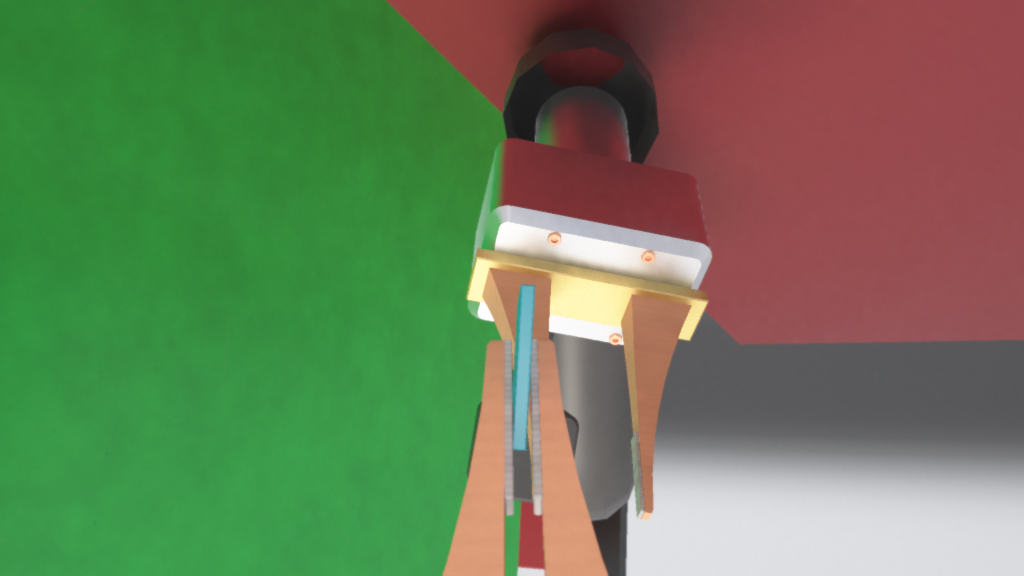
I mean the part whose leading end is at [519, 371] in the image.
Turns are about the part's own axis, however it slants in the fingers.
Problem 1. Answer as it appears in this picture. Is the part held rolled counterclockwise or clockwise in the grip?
Clockwise
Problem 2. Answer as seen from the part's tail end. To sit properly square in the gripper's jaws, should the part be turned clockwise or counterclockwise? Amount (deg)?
4° counterclockwise
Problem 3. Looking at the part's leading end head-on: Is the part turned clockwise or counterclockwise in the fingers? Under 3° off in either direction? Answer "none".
Counterclockwise
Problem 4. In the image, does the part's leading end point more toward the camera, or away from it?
Away
